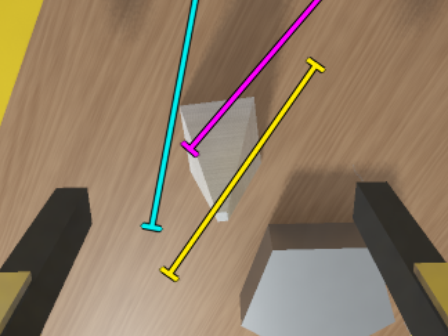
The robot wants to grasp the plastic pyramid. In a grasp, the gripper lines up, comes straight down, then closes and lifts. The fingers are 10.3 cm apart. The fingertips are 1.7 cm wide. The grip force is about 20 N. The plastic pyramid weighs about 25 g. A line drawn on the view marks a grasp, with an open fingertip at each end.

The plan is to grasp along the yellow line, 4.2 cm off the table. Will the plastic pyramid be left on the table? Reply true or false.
false
